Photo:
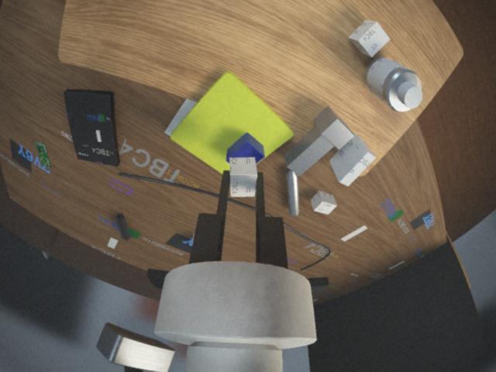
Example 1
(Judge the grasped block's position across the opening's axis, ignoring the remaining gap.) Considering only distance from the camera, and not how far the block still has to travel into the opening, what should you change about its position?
Move it farther from the camera
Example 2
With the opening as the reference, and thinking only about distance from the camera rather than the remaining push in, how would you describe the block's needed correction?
Further from the camera
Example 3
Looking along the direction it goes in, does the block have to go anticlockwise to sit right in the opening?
No
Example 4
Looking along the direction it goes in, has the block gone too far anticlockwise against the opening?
Yes
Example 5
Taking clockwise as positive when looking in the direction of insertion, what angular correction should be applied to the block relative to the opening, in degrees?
42°
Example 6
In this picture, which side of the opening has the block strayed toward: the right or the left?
It has strayed toward the left.
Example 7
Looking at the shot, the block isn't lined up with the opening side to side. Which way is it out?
Left
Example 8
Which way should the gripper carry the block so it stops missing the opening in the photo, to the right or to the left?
It should carry it to the right.
